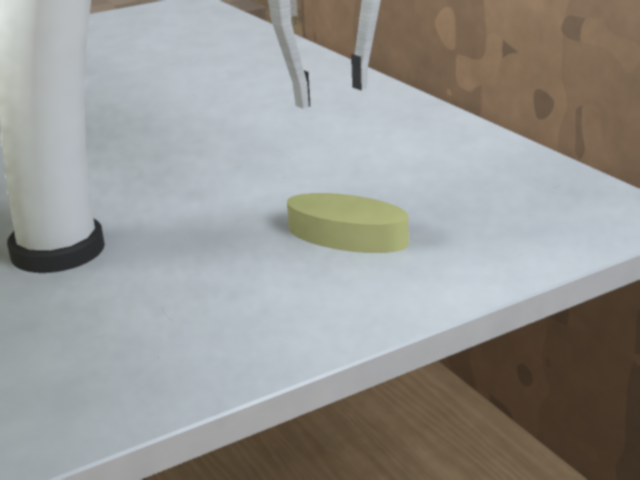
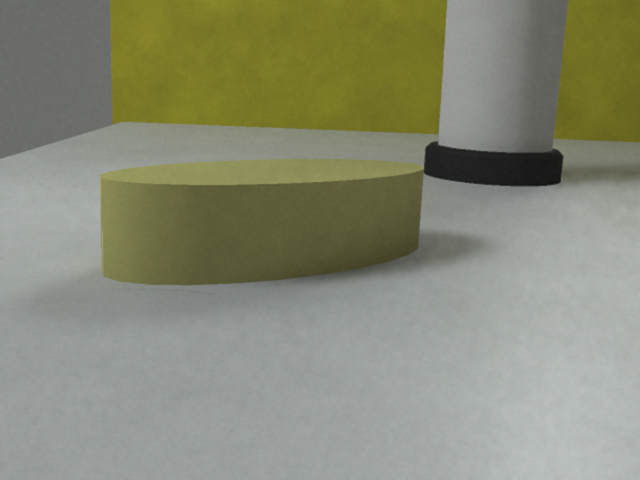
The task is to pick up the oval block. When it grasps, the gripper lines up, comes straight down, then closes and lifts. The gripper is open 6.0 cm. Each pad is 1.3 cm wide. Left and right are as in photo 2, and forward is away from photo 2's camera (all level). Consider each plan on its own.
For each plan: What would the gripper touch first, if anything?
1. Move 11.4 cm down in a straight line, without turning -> The oval block
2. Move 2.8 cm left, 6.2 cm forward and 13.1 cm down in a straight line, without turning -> The oval block
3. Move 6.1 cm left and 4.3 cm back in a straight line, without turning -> Nothing
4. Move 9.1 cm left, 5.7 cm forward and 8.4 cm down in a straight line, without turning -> Nothing
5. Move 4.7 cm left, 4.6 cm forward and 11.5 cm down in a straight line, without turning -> The oval block
